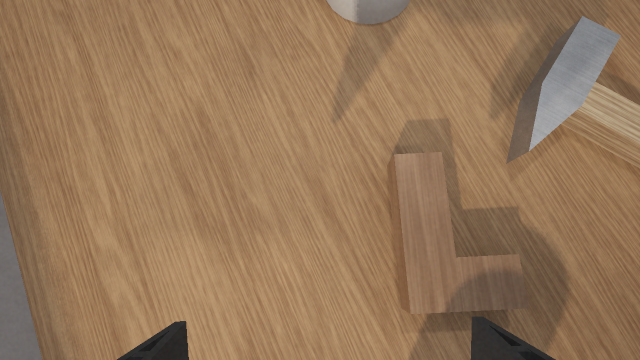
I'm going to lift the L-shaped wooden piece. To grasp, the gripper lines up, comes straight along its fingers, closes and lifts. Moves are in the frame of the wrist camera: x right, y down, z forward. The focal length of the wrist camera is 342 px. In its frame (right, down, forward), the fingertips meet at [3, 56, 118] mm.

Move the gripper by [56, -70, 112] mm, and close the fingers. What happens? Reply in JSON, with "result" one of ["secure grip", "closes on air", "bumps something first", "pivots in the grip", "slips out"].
{"result": "secure grip"}
